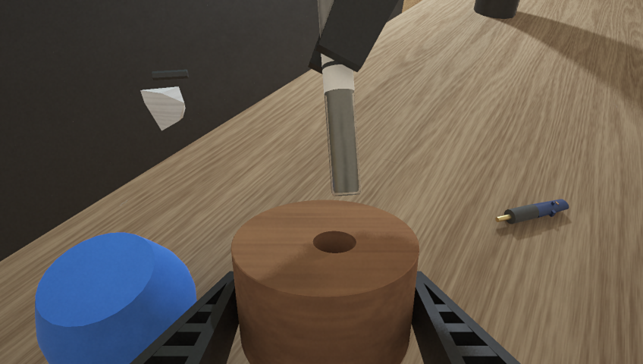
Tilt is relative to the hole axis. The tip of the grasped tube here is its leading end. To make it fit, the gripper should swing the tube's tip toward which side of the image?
Left
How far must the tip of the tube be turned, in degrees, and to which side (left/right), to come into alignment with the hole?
5 degrees, left
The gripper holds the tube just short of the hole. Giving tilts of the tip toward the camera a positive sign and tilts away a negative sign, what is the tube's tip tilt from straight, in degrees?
+20°
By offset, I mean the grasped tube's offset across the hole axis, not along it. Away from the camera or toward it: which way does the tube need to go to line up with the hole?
toward
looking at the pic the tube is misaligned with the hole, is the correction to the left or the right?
to the left
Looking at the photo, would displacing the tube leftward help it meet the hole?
Yes
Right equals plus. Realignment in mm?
-3 mm
